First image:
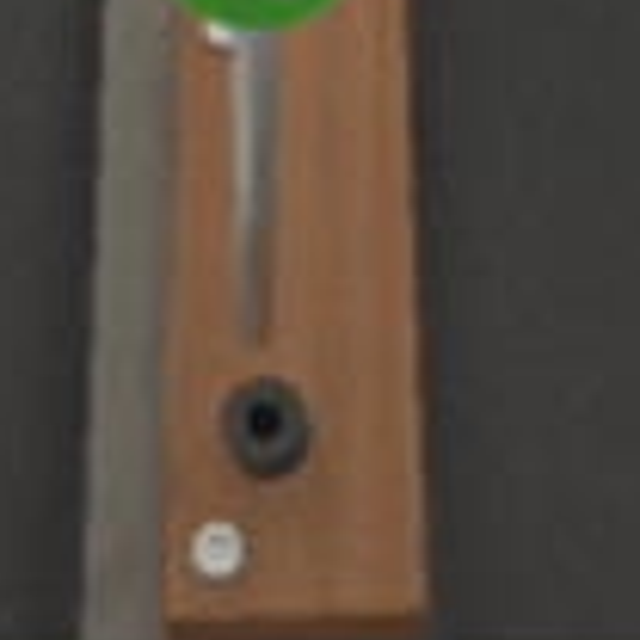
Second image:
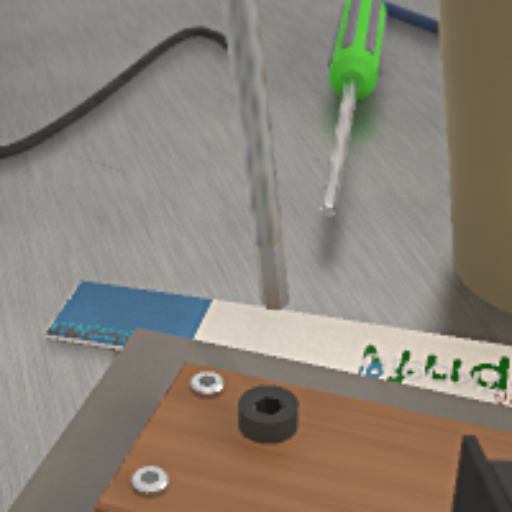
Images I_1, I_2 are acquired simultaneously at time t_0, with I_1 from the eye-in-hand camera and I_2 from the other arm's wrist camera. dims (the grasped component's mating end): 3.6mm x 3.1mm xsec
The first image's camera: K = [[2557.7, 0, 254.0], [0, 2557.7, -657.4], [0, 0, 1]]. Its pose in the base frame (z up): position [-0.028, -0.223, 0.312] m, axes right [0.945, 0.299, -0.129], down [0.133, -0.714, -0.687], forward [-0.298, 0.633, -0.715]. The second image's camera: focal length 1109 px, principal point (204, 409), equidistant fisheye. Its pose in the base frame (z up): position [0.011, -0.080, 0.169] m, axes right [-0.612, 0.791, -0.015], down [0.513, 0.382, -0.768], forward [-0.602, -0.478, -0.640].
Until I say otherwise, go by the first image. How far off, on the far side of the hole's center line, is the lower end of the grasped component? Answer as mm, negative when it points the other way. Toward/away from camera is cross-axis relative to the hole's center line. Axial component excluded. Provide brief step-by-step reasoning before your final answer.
The first image: tip at (255, 331), hole at (263, 420)
The second image: tip at (275, 303), hole at (268, 403)
Let g be the gap along the axis, d the offset away from the first image's camera, and s the offset to the right in the first image
s ≈ 1.7 mm
In the first image it looks 7.0 mm out along the axis: 0.38 g + 0.93 d - 0.01 s = 7.0
In the second image it looks 12.4 mm out along the axis: 0.77 g + 0.01 d - 0.64 s = 12.4
Solving: g = 17.5 mm, d = 0.4 mm
So: +0.4
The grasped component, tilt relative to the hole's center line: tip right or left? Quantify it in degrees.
6° left
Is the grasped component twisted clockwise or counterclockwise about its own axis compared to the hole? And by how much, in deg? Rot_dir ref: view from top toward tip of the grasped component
Hard to tell from this view: somewhere between 1° clockwise and 35° counterclockwise. I'd look again from closer, or from another side.
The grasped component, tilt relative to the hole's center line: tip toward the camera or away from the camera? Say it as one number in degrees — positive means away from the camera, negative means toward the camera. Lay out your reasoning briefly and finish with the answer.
Tip at (255, 331)
50 mm back along its center line: (255, 97)
If it were straight, that would be at (168, 53)
The difference has a component of 66.7 px toward the camera
At about 12.34 px/mm, that's 66.7 / 12.34 = 5.4 mm
Its top leans asin(5.4 / 50) = 6° that way, so its tip points away from the camera
So: +6
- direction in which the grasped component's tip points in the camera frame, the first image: [0.00, 0.64, 0.77]
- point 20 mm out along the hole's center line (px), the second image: (271, 278)
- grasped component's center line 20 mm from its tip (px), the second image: (259, 167)
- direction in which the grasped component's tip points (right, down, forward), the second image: [0.13, 0.70, 0.71]
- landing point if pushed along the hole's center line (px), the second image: (272, 412)
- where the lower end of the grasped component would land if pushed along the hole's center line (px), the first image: (279, 409)
